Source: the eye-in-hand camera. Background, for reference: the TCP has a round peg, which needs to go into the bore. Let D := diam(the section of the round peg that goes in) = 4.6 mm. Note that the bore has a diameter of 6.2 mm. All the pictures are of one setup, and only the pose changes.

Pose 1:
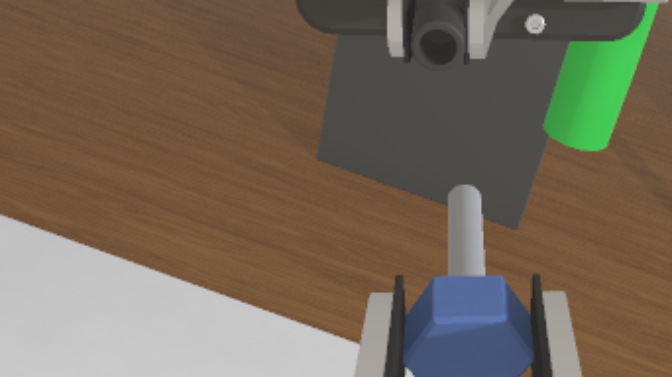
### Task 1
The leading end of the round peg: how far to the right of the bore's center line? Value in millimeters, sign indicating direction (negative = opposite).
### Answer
+4.6

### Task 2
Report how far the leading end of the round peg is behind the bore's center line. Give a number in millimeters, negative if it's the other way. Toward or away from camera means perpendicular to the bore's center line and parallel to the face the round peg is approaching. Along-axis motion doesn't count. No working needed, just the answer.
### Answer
+8.6

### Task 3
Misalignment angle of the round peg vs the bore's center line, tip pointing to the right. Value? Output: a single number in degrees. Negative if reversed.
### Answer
-1
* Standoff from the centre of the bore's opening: 29.2 mm

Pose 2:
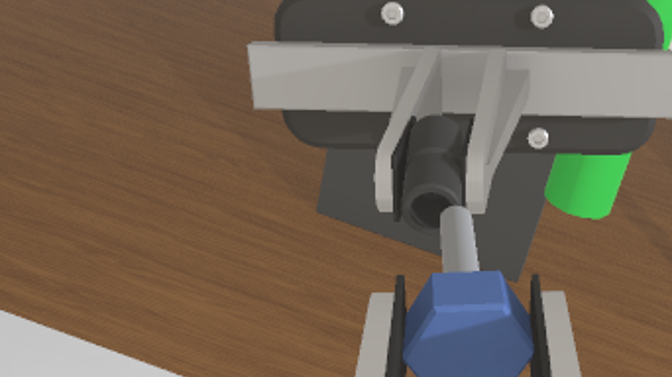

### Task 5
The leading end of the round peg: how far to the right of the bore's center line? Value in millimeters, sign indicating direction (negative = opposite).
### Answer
+3.5

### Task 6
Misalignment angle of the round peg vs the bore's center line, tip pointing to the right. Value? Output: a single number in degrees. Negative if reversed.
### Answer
-3
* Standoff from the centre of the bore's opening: 1.8 mm

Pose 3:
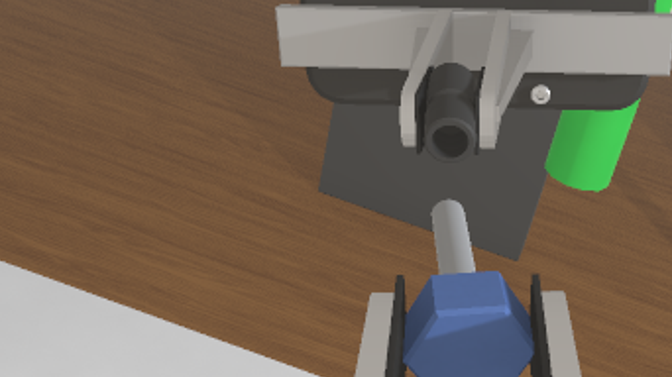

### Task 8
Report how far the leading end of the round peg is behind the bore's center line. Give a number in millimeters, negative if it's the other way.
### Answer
-2.1

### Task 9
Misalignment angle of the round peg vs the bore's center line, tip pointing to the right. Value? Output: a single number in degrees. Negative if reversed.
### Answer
-6
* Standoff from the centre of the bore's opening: 23.8 mm

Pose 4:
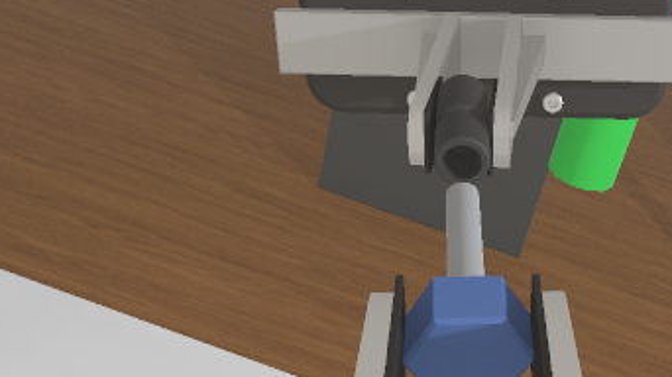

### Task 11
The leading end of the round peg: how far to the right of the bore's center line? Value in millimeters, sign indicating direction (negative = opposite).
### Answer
0.0

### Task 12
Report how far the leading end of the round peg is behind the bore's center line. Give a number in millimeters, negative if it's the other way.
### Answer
-2.6

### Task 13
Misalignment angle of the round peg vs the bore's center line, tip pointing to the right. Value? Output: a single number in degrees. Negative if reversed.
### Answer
-2
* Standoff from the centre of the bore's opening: 12.5 mm

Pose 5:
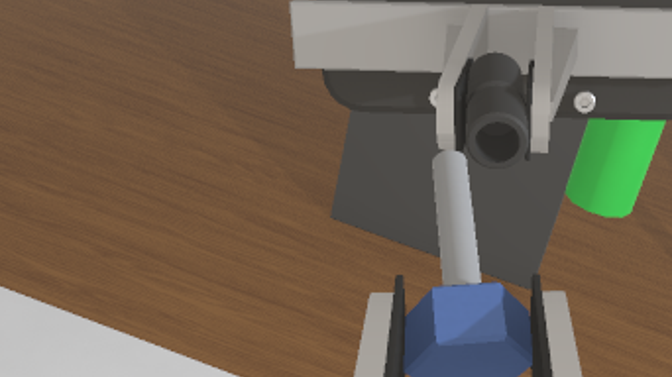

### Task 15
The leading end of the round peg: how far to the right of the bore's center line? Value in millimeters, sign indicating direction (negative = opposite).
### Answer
-6.5

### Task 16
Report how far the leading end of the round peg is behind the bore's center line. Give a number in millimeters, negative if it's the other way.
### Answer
+1.1

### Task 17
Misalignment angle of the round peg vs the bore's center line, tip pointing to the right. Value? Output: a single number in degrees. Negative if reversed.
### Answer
-6
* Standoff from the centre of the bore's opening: 3.0 mm

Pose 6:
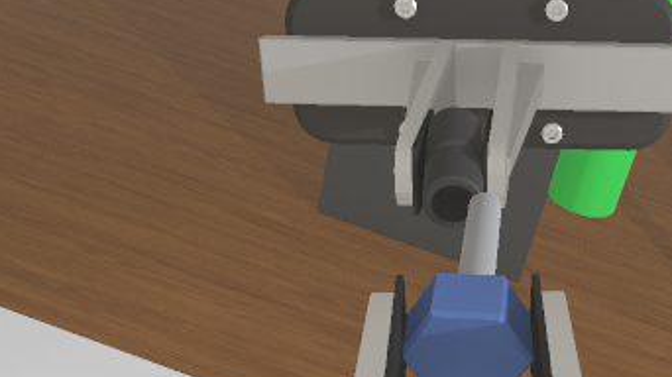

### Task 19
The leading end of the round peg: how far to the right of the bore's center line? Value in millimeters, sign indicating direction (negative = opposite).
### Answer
+4.6

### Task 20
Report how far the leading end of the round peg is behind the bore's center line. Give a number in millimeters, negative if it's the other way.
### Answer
-0.1

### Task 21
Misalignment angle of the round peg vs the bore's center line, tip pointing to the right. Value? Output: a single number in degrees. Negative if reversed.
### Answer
+5
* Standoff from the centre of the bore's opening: 0.3 mm

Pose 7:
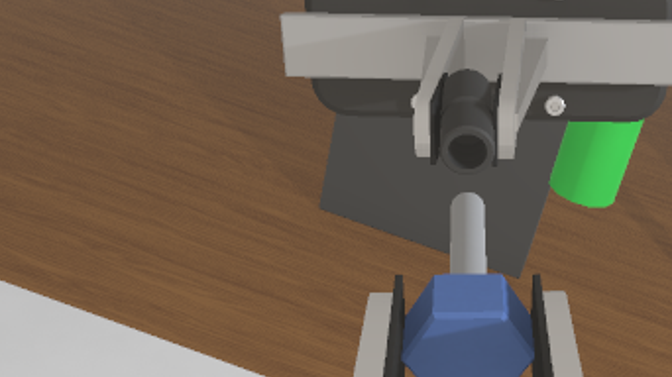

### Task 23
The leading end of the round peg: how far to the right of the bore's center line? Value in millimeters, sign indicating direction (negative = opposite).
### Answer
0.0

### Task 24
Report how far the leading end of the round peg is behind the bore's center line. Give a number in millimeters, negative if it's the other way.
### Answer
0.0

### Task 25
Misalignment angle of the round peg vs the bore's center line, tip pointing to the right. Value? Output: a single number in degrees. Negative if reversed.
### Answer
0
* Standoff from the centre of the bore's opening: 15.2 mm

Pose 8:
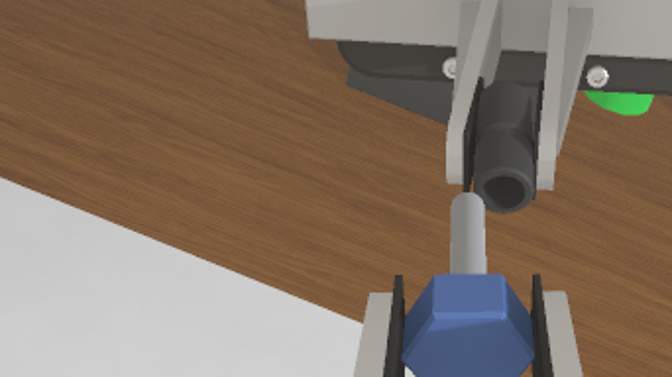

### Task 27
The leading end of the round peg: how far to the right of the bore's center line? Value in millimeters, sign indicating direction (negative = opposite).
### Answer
-5.0

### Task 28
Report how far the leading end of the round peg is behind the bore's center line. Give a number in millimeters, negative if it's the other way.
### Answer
+0.4

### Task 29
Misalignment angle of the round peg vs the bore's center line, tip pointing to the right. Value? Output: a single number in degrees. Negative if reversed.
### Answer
-2
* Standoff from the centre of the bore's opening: 2.3 mm
